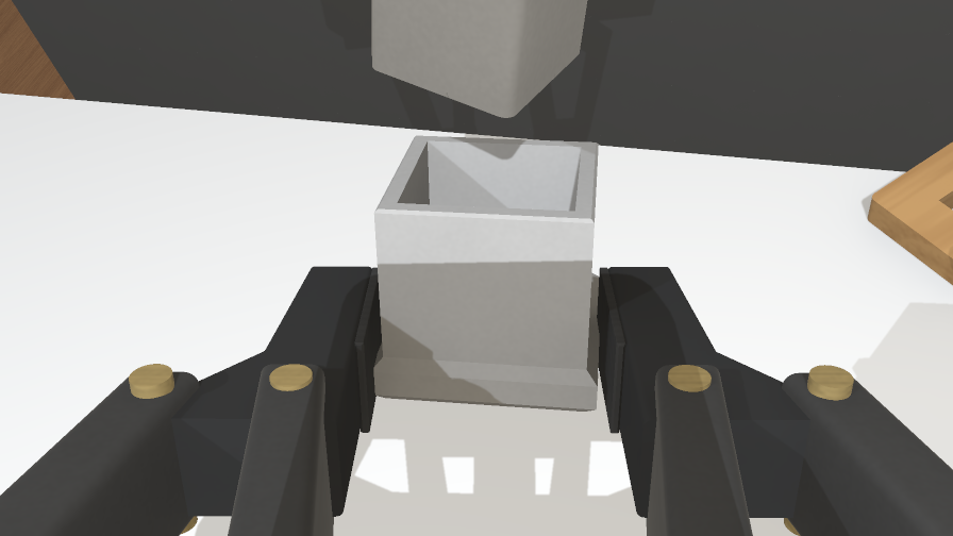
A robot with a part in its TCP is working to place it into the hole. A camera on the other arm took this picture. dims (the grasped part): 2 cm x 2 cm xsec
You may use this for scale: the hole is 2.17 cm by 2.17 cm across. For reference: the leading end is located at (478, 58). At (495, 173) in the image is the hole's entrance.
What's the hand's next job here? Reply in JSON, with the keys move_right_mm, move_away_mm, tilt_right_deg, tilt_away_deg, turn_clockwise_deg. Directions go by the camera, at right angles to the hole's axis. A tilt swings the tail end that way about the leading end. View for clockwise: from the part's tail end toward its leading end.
{"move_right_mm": 2.1, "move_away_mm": -2.6, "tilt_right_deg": -4, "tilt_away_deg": 14, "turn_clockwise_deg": -22}
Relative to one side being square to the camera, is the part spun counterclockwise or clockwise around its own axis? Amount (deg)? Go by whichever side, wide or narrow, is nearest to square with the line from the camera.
28 degrees clockwise
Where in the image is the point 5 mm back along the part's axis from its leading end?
(480, 22)
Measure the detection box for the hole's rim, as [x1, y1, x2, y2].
[397, 140, 581, 211]
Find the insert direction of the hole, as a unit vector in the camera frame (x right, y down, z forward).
[0.01, 0.88, 0.47]
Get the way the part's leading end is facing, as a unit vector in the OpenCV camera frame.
[-0.07, 0.74, 0.67]
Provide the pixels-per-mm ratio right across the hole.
7.6
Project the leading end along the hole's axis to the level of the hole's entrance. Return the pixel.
(478, 165)
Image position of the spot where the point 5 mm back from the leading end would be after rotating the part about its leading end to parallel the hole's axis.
(477, 18)
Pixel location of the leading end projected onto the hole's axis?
(495, 64)
